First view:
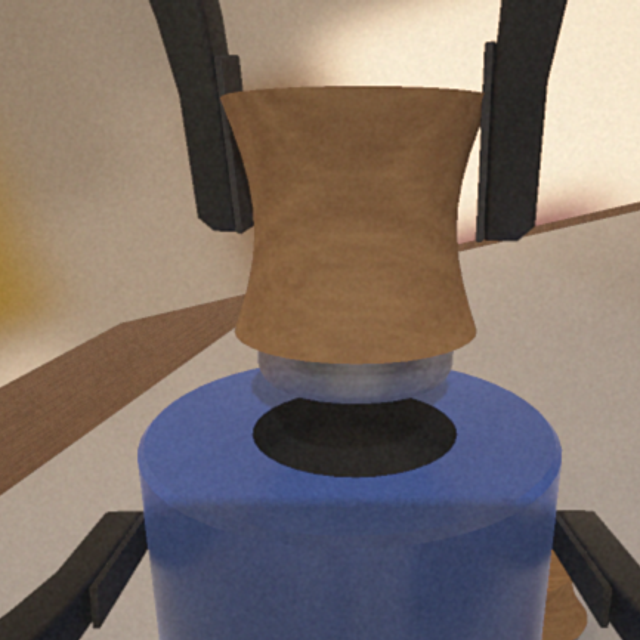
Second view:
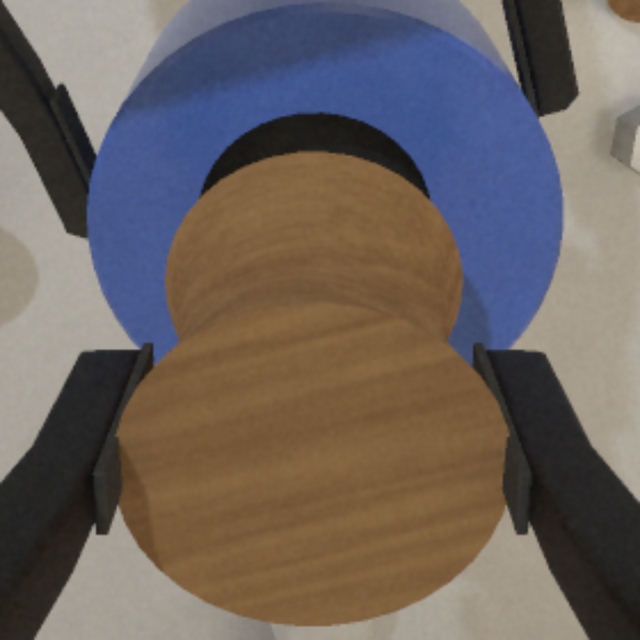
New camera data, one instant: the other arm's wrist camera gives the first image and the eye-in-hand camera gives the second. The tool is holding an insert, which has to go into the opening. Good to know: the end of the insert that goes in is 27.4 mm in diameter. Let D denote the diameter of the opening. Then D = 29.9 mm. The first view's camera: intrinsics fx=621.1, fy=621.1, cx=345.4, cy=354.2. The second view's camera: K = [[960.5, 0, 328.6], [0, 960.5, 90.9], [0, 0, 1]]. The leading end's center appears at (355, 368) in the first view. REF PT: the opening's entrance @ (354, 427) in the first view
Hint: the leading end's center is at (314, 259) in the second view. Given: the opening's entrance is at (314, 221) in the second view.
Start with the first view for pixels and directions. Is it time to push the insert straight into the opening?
Yes. It's lined up and straight, so slide it straight in.
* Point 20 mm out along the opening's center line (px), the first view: (354, 294)
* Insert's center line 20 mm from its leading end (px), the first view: (355, 227)
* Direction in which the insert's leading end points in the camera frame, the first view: [0.00, 0.95, 0.31]
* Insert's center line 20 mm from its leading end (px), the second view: (313, 361)
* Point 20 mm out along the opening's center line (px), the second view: (314, 308)
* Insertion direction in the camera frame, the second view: [-0.01, -0.34, 0.94]
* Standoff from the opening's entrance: 9 mm
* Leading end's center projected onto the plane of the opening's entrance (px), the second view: (314, 223)
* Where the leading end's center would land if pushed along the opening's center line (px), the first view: (355, 426)
